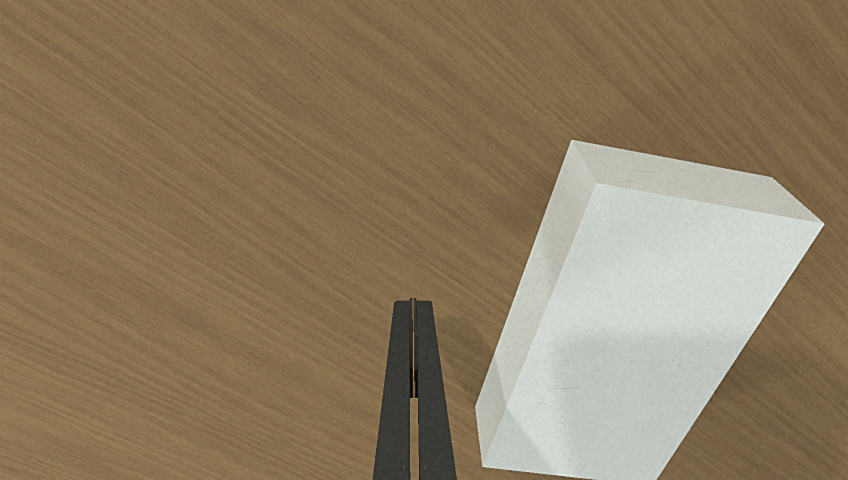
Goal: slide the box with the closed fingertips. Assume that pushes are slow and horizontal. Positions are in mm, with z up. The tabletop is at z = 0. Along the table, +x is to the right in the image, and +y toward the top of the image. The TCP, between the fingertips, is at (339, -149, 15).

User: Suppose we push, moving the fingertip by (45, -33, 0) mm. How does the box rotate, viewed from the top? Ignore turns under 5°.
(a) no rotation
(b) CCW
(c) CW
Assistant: b

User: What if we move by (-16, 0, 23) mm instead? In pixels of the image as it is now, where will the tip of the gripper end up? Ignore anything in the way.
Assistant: (329, 389)

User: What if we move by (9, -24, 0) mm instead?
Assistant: (449, 387)

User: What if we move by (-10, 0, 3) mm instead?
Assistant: (366, 321)

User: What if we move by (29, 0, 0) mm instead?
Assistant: (540, 310)
